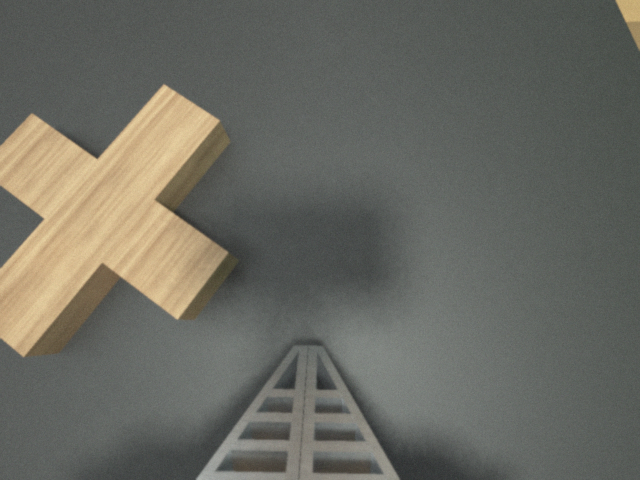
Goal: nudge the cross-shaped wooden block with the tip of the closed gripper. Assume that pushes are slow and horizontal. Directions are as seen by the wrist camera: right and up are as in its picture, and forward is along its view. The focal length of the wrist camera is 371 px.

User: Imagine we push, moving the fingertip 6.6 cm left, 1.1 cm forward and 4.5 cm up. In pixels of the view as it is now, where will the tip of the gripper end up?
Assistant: [119, 217]

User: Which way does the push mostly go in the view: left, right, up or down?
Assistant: left

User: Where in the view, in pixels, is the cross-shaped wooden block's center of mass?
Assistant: [112, 215]

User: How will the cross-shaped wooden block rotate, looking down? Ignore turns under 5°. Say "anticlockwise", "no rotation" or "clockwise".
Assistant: no rotation
